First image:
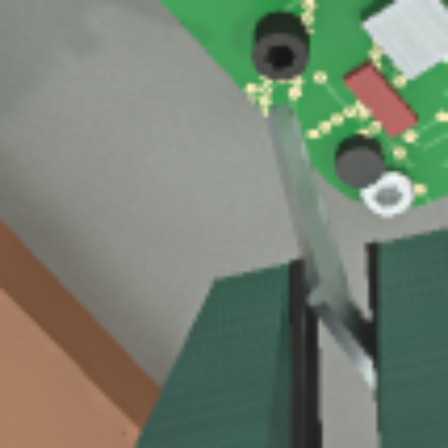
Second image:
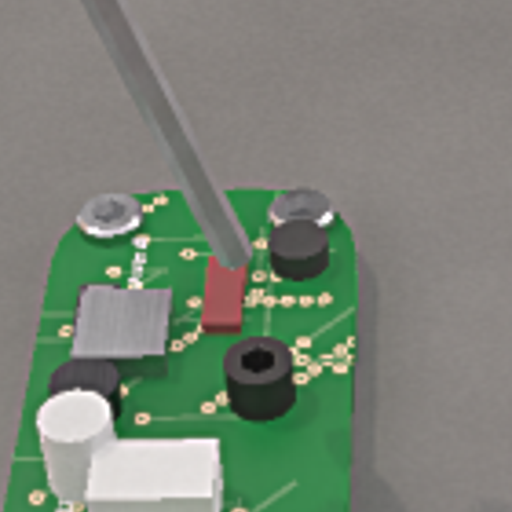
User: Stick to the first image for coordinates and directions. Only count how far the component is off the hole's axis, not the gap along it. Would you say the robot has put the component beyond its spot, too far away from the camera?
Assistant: No
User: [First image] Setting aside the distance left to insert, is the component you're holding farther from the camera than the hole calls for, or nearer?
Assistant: Nearer
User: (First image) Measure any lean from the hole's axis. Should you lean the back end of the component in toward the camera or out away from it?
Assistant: away
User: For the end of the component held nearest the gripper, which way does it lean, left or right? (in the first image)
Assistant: right
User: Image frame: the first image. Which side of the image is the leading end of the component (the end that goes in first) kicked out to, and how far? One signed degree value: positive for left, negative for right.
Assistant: 6°
